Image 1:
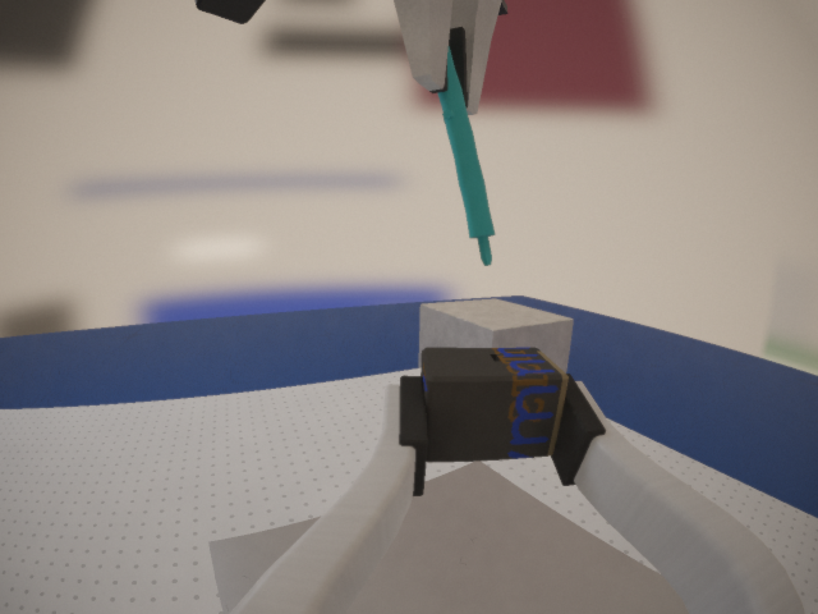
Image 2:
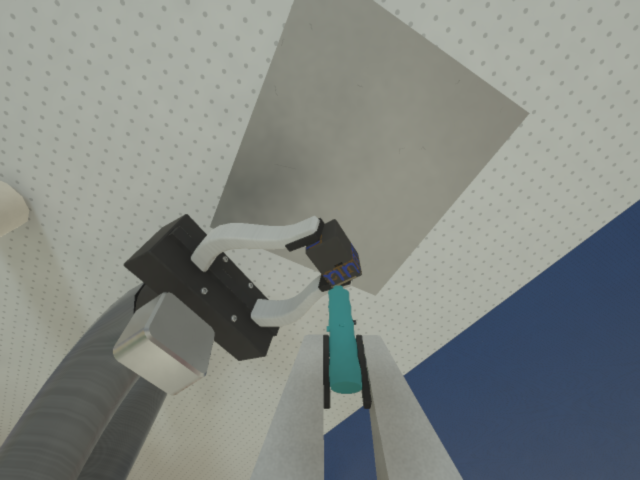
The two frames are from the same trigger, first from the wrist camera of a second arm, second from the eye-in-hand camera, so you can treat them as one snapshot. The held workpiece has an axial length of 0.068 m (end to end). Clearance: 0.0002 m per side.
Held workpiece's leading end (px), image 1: (488, 265)
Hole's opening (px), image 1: (495, 357)
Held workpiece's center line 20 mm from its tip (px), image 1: (472, 186)
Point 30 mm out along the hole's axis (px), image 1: (502, 239)
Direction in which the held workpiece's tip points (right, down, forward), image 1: [0.18, 0.98, 0.12]
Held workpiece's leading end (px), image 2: (338, 286)
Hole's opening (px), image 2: (338, 264)
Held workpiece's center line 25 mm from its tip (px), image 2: (340, 312)
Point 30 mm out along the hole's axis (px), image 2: (341, 298)
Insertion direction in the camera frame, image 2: [0.00, -0.53, 0.85]
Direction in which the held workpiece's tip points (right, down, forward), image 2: [0.02, -0.33, 0.94]
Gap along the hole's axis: 23.5 mm
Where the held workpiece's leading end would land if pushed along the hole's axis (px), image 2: (336, 260)
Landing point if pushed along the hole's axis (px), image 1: (482, 357)
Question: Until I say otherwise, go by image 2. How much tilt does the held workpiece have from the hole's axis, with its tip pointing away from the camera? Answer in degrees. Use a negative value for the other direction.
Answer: 13
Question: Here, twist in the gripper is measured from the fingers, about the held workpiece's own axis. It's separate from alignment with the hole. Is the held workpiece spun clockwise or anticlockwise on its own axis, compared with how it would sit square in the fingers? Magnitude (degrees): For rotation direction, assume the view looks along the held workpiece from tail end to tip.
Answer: Can't tell exactly from this view: probably between 10 degrees clockwise and 20 degrees anticlockwise. A closer look or another angle would help.
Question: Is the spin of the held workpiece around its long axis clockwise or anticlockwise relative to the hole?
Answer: Clockwise
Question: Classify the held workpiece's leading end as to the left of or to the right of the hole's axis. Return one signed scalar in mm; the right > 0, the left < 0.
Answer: -1.3
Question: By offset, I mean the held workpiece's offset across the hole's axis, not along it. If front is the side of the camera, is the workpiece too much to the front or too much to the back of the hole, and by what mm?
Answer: Too much to the front, 3.2 mm.
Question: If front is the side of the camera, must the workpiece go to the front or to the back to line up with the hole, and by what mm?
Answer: To the back, 3.2 mm.
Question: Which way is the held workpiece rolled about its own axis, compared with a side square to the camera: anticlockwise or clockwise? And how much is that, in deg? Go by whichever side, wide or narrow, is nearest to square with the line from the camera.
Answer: Hard to tell from this view: probably between 27 degrees clockwise and 10 degrees anticlockwise. A closer look or another angle would help.
